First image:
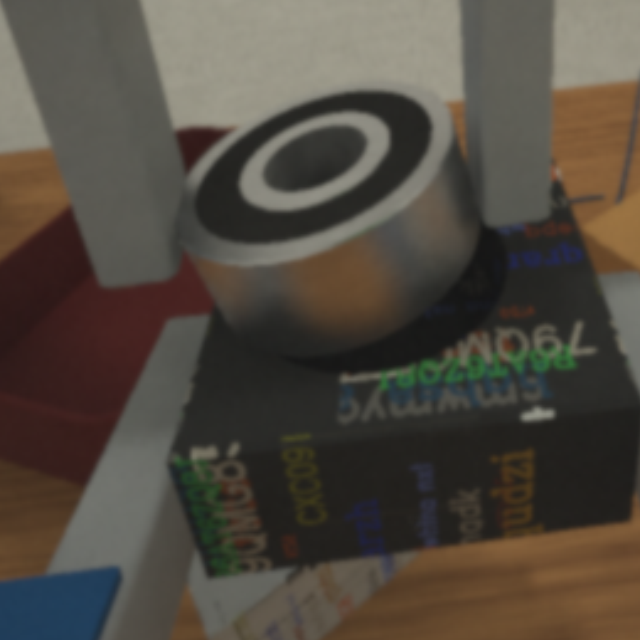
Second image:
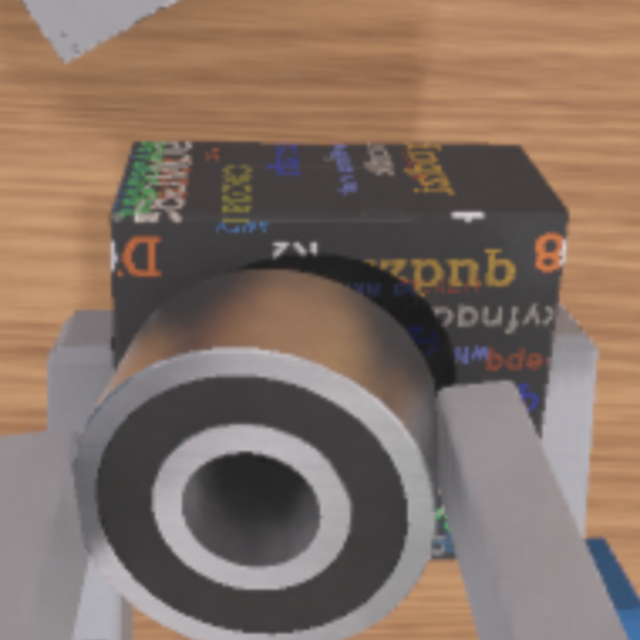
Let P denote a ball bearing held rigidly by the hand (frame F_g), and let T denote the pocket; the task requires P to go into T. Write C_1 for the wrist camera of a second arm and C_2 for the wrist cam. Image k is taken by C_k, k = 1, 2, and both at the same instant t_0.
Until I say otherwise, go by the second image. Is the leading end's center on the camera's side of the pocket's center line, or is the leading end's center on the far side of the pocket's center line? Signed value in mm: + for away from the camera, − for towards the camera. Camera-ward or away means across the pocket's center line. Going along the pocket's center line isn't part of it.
-0.8
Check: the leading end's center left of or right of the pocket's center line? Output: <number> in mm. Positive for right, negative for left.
-3.6
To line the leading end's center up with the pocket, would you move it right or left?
Right
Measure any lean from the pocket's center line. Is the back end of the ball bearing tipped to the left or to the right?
left
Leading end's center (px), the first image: x=351, y=243
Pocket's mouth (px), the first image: x=377, y=264
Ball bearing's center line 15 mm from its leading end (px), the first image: x=320, y=169
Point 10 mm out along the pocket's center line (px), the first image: x=371, y=214
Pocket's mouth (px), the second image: x=303, y=394
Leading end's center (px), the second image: x=277, y=412
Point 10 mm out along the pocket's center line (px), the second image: x=307, y=443
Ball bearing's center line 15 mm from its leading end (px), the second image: x=255, y=495
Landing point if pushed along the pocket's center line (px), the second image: x=276, y=392
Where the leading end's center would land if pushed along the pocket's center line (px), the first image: x=354, y=264
